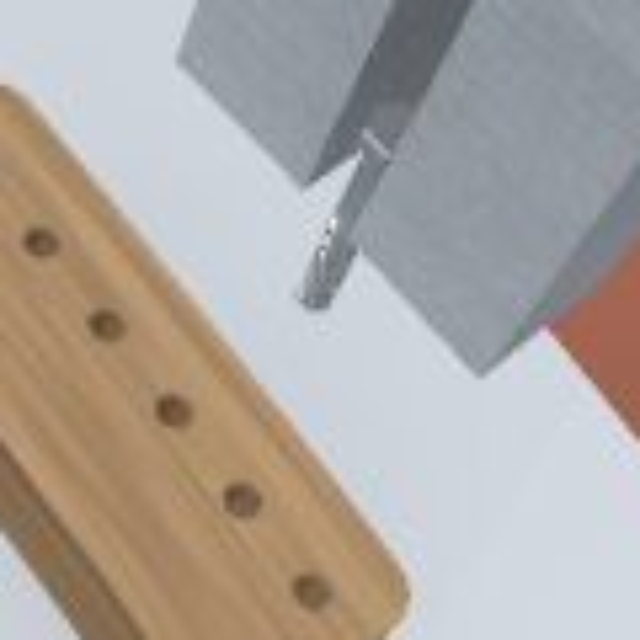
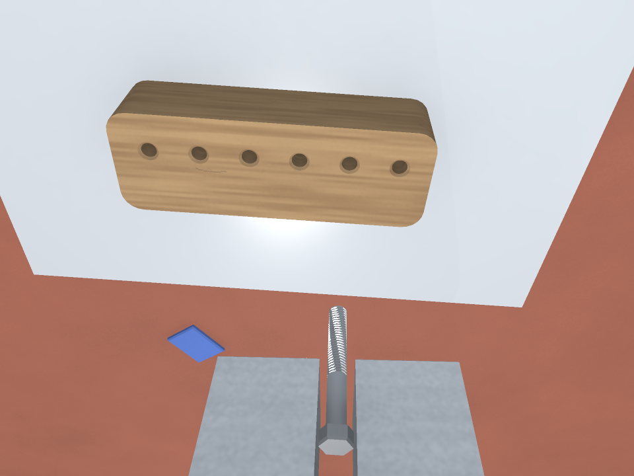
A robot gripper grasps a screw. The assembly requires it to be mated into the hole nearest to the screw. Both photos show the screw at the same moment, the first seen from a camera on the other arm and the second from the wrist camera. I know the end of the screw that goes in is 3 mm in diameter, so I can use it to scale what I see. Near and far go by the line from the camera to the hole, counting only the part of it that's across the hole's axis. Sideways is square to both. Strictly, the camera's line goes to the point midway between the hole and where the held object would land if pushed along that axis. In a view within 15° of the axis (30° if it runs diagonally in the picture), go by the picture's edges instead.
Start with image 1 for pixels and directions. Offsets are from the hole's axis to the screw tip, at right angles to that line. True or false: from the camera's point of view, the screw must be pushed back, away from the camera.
True

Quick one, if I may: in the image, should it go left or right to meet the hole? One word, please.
right

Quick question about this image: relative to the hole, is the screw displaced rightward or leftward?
It's displaced leftward.

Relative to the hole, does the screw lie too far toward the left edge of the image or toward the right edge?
It lies too far toward the left edge.
